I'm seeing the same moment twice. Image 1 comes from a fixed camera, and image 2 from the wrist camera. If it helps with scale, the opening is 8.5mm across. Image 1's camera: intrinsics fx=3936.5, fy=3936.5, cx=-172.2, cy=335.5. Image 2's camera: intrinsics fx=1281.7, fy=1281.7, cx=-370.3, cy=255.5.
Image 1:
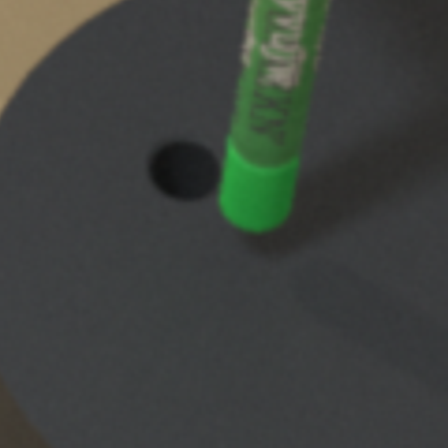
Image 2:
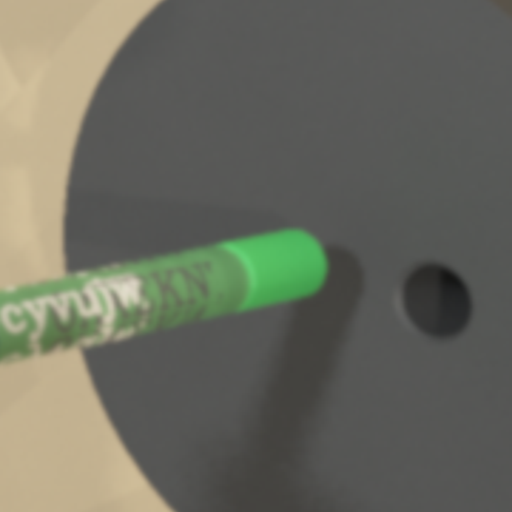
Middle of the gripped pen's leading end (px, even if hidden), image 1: [254, 206]
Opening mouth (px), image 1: [186, 168]
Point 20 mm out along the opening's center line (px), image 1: [204, 70]
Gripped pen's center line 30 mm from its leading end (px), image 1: [282, 48]
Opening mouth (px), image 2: [432, 301]
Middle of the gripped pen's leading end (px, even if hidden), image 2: [301, 261]
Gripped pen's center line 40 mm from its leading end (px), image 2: [37, 319]
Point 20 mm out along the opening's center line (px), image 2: [301, 328]
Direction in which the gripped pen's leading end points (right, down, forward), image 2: [0.91, -0.15, 0.38]
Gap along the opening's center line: 7 mm
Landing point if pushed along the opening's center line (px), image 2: [346, 253]
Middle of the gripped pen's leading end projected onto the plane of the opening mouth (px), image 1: [247, 240]
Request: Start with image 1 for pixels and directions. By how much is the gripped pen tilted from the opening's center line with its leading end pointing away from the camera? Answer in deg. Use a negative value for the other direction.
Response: -1.7
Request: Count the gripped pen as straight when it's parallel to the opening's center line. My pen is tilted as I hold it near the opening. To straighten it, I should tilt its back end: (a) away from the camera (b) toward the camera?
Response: b
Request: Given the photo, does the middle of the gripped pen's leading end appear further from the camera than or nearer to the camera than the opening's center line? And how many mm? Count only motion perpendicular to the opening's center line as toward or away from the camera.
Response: Nearer, 8 mm
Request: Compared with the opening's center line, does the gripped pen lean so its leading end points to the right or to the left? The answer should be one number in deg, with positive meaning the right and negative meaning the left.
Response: 1.4
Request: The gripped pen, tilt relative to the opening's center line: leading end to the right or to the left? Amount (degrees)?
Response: Right, 1.4°
